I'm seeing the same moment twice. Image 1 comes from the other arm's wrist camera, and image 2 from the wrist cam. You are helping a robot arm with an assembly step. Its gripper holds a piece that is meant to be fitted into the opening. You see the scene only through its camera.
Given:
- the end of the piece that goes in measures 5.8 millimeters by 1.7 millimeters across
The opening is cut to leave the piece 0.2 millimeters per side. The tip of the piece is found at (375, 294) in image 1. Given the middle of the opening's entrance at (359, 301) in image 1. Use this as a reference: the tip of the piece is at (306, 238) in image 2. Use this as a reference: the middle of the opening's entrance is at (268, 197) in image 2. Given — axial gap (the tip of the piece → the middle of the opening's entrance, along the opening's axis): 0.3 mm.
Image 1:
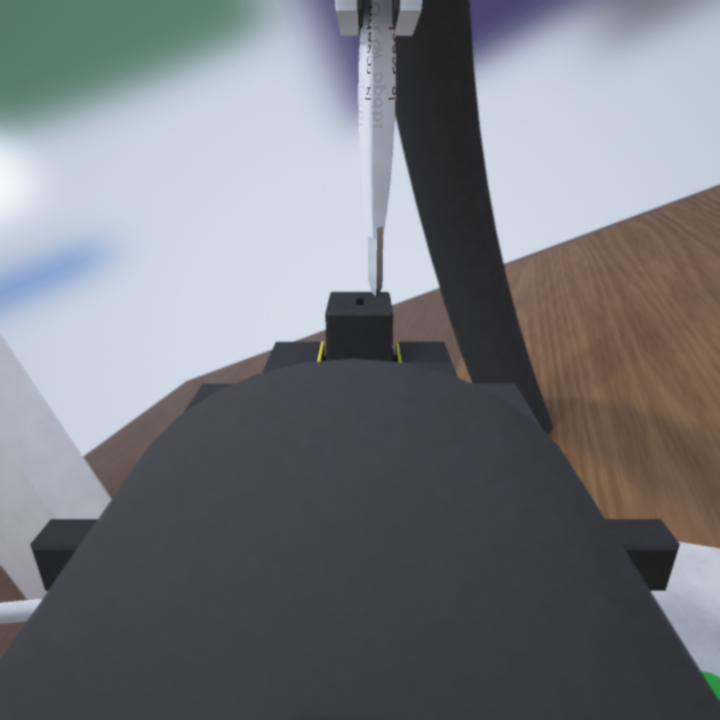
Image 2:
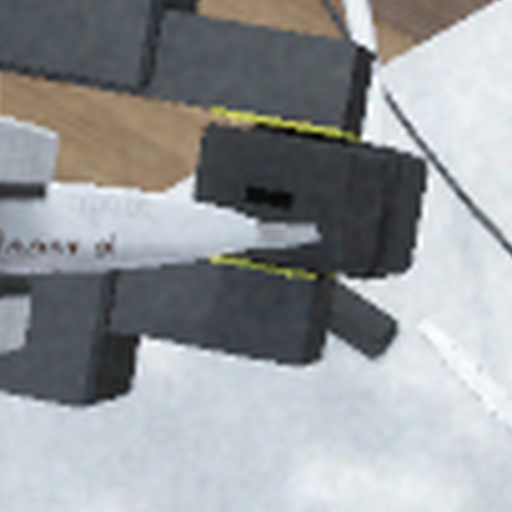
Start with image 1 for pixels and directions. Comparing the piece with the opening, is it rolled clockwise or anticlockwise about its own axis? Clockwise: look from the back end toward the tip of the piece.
Anticlockwise

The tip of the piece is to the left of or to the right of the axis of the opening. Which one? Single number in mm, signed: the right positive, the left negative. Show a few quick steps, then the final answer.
Tip at (375, 294), opening at (359, 301)
Gap along the axis ≈ 0.3 mm
Pushed straight in, it lands at (375, 295)
Its miss has a component of 15.6 px to the right
Scale that way ≈ 3.85 px/mm
Offset = 15.6 / 3.85 = 4.1 mm
Answer: +4.1

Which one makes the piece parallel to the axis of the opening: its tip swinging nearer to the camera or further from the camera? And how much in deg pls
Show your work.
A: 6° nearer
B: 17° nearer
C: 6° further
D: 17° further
If it were straight, the piece would be seen about 74° from end-on
It's seen about 68° from end-on
Its back end leans 74 - 68 = 6° nearer to the camera, so its tip points further from the camera
Answer: A

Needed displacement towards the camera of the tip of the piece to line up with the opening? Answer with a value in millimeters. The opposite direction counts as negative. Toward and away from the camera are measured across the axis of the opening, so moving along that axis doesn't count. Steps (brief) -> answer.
Image 1: tip at (375, 294), opening at (359, 301)
Image 2: tip at (306, 238), opening at (268, 197)
Let g be the gap along the axis, d the offset away from image 1's camera, and s the offset to the right in image 1
s ≈ 4.1 mm
In image 1 it looks 1.9 mm out along the axis: 0.96 g + 0.28 d = 1.9
In image 2 it looks -5.0 mm out along the axis: 0.36 g - 0.93 d + 0.1 s = -5.0
Solving: g = 0.3 mm, d = 5.9 mm
Answer: +5.9
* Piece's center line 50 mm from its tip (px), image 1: (376, 80)
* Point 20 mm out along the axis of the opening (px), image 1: (359, 221)
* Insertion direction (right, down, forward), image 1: [0.00, 0.93, 0.37]
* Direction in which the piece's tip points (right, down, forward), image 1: [0.00, 0.88, 0.47]
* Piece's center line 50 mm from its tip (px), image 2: (40, 228)
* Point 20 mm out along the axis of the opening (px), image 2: (200, 192)
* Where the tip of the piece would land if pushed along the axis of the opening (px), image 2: (307, 238)

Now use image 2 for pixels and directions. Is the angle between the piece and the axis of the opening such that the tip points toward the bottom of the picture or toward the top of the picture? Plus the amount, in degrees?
Down, 1°

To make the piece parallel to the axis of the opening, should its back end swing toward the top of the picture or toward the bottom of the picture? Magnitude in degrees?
Down, 1°

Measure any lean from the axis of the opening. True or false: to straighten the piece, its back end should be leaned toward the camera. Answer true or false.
true

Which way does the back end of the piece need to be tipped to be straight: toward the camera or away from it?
The back end needs to be tipped toward the camera.
